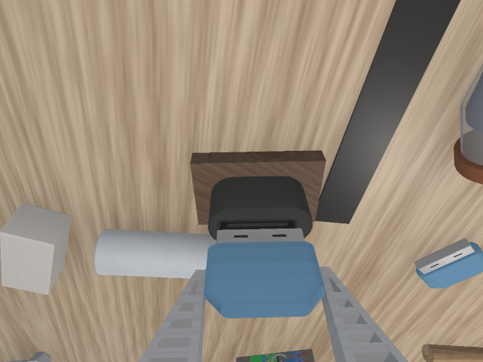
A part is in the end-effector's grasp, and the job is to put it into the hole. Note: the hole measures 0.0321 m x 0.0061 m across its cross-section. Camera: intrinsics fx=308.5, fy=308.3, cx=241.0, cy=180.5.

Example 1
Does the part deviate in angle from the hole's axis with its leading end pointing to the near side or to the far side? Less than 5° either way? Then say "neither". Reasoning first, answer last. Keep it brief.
Leading end at (259, 234)
30 mm back along its center line: (265, 306)
If it were straight, that would be at (265, 308)
The difference has a component of 1.4 px to the near side
At about 1.79 px/mm, that's 1.4 / 1.79 = 0.8 mm
Its tail end leans asin(0.8 / 30) = 2° that way, so its leading end points to the far side
So: neither

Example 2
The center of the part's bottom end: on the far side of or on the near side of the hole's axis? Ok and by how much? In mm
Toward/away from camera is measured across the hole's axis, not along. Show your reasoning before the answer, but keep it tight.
Leading end at (259, 234), hole at (257, 226)
Gap along the axis ≈ 11.0 mm
Pushed straight in, it lands at (257, 213)
Its miss has a component of 12.2 px to the near side
Scale that way ≈ 1.72 px/mm
Offset = 12.2 / 1.72 = 7.1 mm
So: near side, 7.1 mm
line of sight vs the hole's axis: 46°
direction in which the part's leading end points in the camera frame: [-0.02, -0.59, 0.81]
